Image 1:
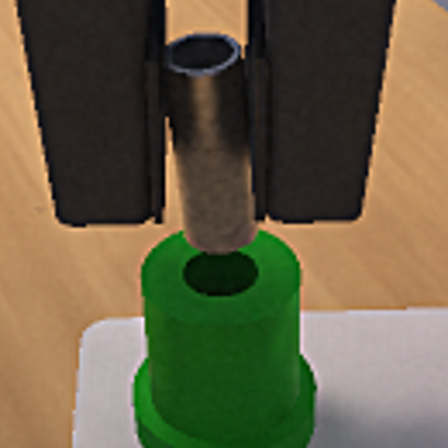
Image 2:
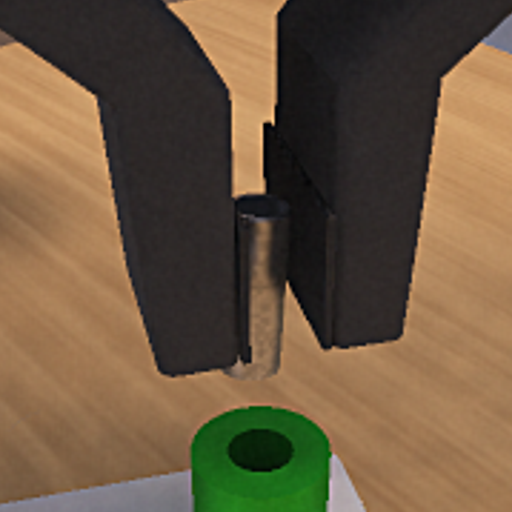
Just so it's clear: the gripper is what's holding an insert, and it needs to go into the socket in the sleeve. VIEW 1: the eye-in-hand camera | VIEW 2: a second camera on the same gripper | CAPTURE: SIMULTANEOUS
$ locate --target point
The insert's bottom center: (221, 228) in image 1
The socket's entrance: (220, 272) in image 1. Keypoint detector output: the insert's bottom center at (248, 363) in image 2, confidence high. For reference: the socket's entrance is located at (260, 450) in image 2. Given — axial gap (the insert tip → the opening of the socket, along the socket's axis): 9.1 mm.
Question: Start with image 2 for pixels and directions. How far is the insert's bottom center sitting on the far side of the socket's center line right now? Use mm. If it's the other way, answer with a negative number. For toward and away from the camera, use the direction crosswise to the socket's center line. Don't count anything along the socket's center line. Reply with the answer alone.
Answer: 4.4

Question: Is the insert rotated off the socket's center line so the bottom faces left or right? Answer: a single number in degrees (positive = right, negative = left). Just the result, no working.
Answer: -3

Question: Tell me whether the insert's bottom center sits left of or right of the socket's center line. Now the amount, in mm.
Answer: 1.4 mm left

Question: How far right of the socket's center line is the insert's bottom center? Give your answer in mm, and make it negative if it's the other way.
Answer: -1.4

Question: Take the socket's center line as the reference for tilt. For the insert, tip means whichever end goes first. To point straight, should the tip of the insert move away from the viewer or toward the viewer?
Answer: away

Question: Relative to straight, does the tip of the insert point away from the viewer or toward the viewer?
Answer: toward

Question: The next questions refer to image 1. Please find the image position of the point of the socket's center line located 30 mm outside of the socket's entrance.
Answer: (212, 7)

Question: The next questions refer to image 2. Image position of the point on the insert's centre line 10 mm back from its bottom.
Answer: (253, 286)

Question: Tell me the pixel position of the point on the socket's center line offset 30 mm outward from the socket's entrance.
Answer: (262, 218)

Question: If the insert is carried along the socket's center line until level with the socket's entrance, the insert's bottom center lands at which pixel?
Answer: (249, 425)

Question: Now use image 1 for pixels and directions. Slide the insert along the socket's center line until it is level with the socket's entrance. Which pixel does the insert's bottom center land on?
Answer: (223, 302)
